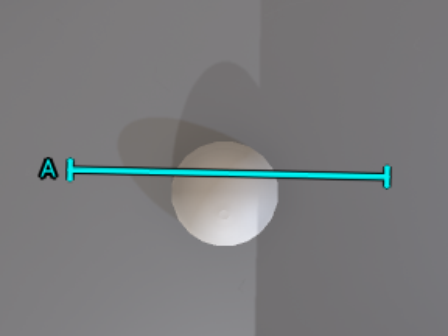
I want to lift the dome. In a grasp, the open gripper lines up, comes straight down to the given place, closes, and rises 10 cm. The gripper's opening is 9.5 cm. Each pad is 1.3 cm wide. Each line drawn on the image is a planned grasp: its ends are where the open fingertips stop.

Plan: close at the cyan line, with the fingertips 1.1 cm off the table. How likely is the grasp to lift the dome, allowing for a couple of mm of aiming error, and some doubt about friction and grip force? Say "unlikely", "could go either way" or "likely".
unlikely
